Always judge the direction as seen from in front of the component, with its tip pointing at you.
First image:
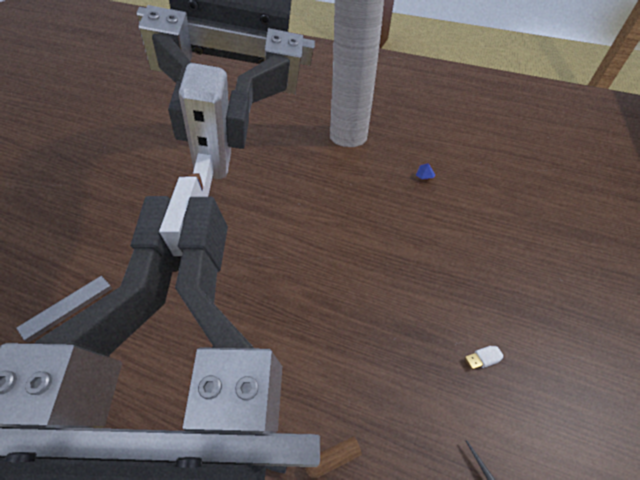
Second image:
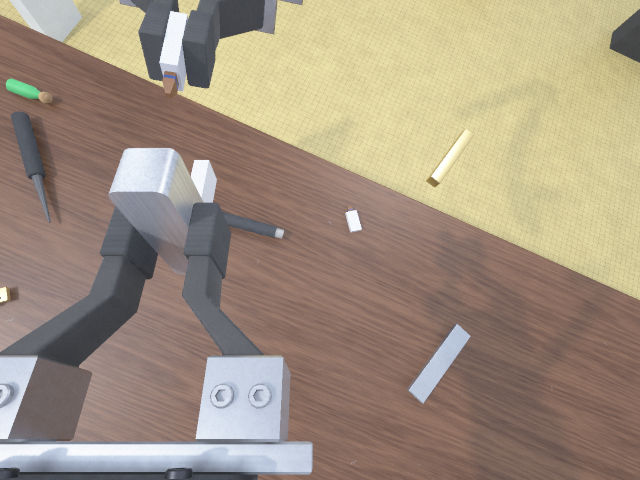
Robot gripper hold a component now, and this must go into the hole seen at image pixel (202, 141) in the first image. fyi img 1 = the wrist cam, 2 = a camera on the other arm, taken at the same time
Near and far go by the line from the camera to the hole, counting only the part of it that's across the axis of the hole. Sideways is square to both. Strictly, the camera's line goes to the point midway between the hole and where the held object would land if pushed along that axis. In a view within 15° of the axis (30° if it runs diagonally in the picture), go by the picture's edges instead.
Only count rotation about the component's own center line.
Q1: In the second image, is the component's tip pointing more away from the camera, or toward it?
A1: toward
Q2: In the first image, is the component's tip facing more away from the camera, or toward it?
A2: away
